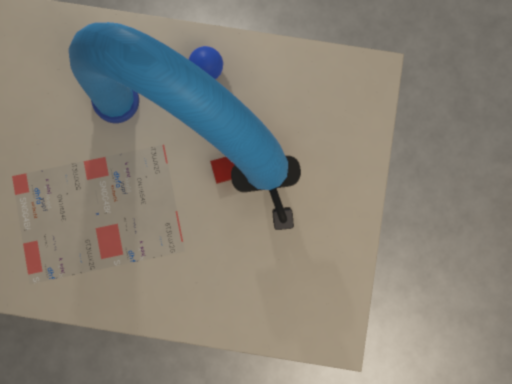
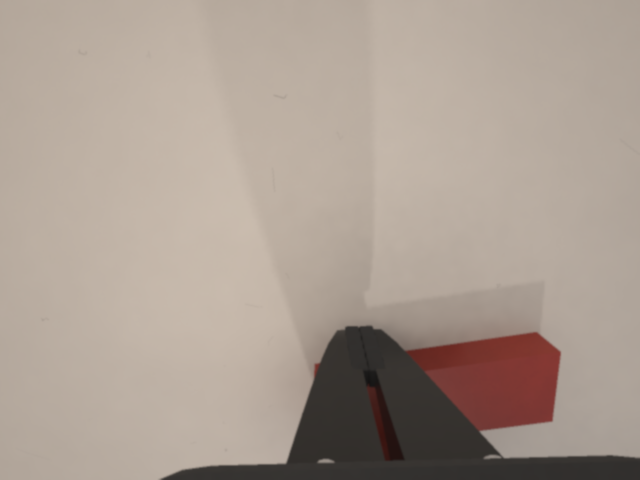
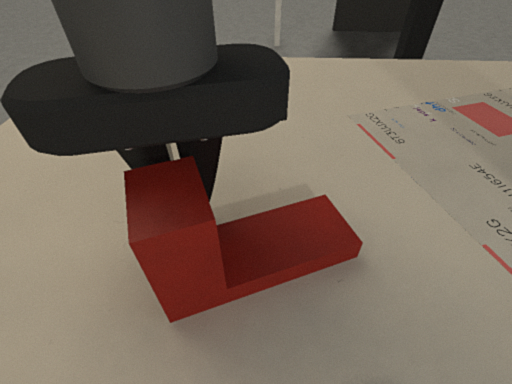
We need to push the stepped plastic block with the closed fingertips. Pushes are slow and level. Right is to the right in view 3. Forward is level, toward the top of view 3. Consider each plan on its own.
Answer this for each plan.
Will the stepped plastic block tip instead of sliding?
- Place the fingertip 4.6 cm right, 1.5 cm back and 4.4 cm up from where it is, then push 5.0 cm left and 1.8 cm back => No
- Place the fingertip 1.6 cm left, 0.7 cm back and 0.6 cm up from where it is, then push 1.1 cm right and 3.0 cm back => No
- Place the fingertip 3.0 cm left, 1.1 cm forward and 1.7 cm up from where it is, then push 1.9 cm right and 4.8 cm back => No
